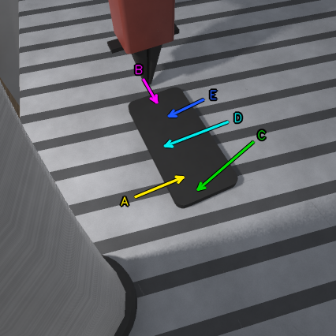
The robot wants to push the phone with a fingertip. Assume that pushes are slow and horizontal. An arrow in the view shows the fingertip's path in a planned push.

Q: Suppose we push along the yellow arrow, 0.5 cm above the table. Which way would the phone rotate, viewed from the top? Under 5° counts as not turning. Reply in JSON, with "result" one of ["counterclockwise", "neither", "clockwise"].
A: {"result": "counterclockwise"}
